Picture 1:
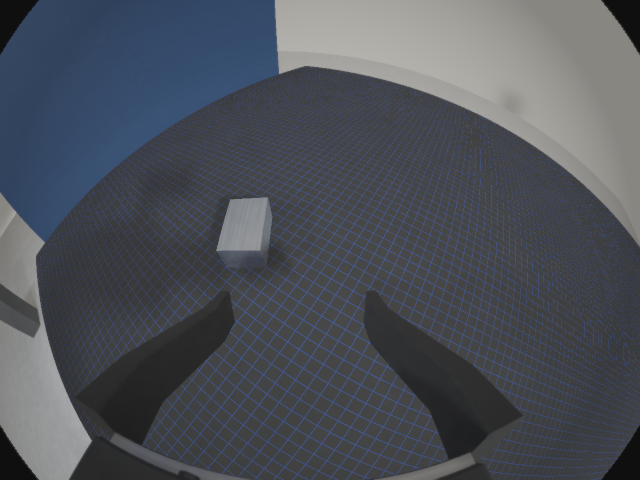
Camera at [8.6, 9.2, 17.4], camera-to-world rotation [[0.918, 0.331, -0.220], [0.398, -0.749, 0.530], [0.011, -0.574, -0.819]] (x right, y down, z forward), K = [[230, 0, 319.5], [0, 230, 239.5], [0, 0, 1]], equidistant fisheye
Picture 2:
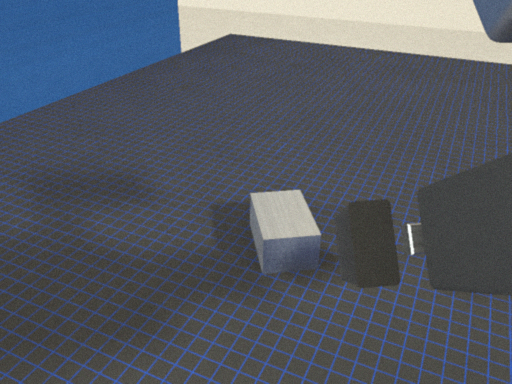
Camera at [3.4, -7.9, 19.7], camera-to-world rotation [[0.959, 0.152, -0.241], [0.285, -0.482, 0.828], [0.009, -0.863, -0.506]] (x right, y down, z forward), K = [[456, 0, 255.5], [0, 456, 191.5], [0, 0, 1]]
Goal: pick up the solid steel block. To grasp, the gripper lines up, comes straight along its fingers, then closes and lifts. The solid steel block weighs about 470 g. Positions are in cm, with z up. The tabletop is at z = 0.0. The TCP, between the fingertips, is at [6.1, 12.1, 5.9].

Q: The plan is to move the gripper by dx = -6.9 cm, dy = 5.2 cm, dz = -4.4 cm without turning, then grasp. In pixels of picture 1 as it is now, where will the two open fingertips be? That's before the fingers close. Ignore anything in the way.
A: [219, 239] and [297, 239]

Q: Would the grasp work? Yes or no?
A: Yes
